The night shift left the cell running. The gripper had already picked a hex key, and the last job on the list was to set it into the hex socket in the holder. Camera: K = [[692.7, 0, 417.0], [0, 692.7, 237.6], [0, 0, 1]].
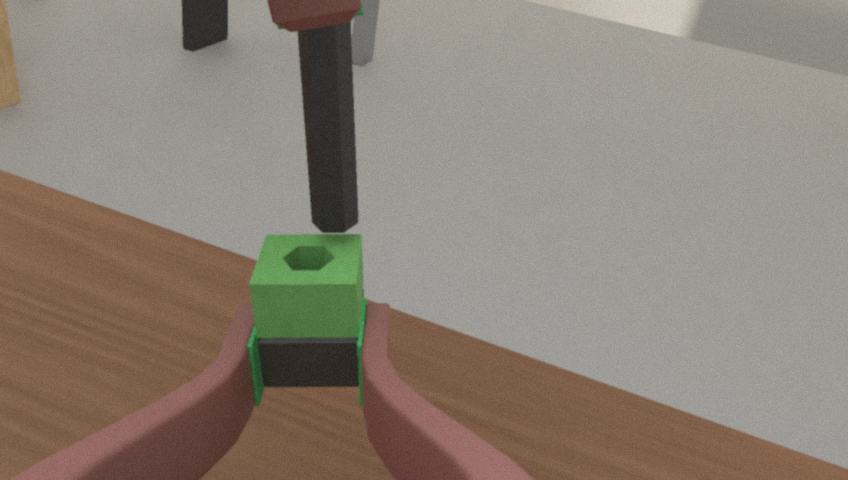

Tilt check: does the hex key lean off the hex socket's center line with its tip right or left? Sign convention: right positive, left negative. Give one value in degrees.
0
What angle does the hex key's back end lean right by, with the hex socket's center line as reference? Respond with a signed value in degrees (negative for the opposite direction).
0
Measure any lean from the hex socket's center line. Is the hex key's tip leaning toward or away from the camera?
It's leaning toward the camera.
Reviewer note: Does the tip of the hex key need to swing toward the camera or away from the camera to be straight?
The tip needs to swing 2° away from the camera.
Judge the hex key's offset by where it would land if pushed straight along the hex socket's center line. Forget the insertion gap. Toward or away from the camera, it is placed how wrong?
Too far away from the camera
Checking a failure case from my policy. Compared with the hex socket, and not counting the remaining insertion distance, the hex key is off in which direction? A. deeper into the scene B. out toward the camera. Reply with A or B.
A
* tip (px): (335, 224)
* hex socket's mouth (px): (308, 257)
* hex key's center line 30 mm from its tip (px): (325, 60)
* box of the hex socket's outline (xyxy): [283, 245, 333, 270]
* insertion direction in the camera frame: [-0.01, 0.86, 0.51]
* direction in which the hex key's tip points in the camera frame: [0.00, 0.88, 0.47]
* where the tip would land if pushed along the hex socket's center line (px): (336, 239)
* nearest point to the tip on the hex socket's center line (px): (307, 243)
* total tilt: 2°
